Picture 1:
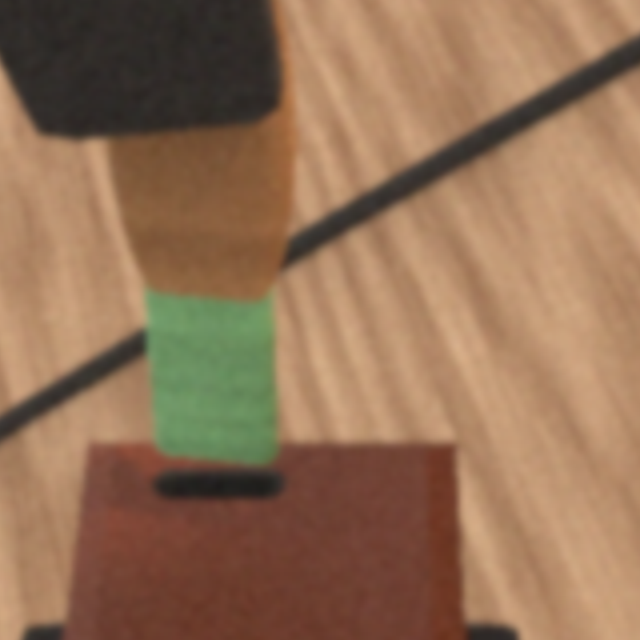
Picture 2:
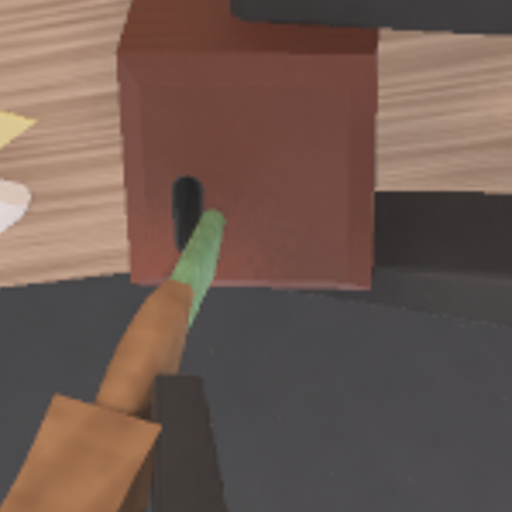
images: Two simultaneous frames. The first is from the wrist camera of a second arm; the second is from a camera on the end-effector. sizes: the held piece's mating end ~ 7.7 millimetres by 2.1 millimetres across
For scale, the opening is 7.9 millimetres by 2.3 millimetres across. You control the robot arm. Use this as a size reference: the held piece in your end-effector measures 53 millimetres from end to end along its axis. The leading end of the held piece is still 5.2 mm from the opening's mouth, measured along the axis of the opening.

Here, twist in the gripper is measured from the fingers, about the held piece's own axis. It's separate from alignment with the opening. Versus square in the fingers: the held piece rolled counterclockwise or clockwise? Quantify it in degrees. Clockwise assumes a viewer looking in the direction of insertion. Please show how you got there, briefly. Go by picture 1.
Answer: Across its leading end, its midline runs from [156, 444] to [277, 457]
Square in the fingers, that would run from [155, 449] to [279, 452]
So it's rolled about 8° clockwise
=> clockwise, 8°
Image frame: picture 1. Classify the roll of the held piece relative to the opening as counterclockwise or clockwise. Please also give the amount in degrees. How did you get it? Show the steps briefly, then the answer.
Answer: Across its leading end, its midline runs from [156, 444] to [277, 457]
Matched to the opening, that would run from [154, 450] to [279, 450]
So it's rolled about 11° clockwise
=> clockwise, 11°
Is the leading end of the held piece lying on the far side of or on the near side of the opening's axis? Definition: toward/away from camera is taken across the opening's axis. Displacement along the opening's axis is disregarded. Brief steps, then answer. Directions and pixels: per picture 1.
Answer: Picture 1: leading end at [217, 450], opening at [219, 483]
Picture 2: leading end at [209, 244], opening at [188, 215]
Let g be the gap along the axis, d the offset away from picture 1's camera, and s the offset to the right in picture 1
s ≈ 0.0 mm
In picture 1 it looks 2.0 mm out along the axis: 0.71 g + 0.7 d = 2.0
In picture 2 it looks 2.3 mm across the axis (right is positive): -0.96 d - 0.29 s = 2.3
Solving: g = 5.2 mm, d = -2.4 mm
=> near side
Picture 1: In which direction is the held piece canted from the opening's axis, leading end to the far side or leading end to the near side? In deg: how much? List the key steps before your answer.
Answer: If it were straight, the held piece would be seen about 46° from end-on
It's seen about 56° from end-on
Its tail end leans 56 - 46 = 10° to the far side, so its leading end points to the near side
=> near side, 10°
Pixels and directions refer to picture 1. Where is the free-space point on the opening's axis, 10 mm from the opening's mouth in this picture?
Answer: [211, 364]
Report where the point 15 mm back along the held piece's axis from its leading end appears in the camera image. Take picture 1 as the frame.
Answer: [205, 230]
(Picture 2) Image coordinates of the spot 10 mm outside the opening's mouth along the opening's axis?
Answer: [176, 275]
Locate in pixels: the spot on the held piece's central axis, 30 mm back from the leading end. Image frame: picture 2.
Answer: [105, 450]
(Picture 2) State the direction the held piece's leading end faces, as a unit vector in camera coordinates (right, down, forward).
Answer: [0.29, -0.55, 0.78]
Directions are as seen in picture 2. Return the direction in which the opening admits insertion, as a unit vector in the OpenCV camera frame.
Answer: [0.13, -0.56, 0.82]
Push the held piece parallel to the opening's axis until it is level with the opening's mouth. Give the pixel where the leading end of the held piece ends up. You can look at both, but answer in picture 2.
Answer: [214, 214]
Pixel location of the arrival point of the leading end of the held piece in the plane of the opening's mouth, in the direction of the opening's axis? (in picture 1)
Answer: [221, 510]
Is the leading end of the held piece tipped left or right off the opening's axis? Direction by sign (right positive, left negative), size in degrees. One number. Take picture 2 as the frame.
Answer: 9
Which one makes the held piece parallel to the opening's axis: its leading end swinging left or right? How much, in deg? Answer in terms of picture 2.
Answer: left, 9°
